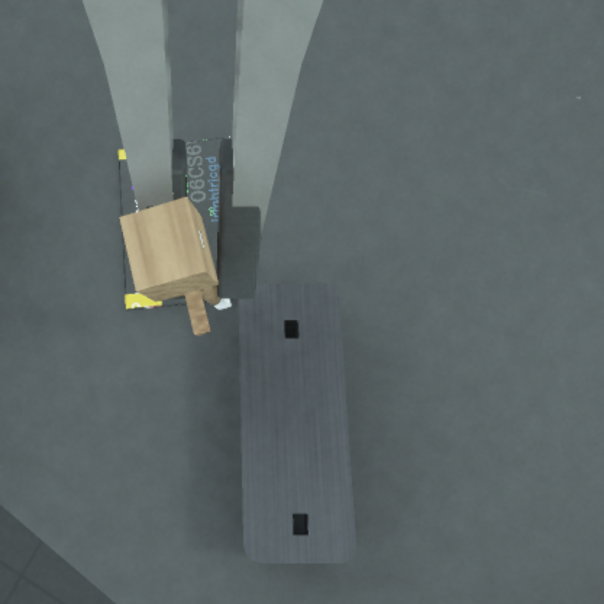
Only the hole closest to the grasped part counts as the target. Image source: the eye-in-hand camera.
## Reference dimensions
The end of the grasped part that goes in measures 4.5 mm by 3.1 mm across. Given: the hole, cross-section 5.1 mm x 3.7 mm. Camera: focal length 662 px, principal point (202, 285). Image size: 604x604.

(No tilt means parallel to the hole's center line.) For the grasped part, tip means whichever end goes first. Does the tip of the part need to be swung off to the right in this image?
No.
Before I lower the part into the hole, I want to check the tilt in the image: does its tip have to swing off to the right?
No
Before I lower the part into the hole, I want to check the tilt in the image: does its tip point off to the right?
Yes
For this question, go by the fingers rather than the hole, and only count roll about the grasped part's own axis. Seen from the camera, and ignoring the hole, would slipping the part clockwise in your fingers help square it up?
Yes
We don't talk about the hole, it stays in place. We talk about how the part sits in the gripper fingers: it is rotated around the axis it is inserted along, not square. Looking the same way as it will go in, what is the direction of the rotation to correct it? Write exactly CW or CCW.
CW
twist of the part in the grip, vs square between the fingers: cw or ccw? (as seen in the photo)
ccw
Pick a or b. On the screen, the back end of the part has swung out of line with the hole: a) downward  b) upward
a
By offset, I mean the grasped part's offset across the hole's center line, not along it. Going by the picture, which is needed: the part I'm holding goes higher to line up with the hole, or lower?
lower
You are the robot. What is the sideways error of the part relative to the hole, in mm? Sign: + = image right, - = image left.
-17.6 mm
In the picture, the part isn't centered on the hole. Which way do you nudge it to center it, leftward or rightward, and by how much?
Rightward, 17.6 mm
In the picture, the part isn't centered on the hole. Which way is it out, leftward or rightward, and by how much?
Leftward, 17.6 mm
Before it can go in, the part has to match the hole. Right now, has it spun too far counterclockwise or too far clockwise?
counterclockwise
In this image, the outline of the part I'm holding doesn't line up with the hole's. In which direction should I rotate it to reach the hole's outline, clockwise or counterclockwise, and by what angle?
Clockwise, 13°.
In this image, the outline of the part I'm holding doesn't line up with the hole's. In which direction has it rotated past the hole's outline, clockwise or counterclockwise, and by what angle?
Counterclockwise, 13°.
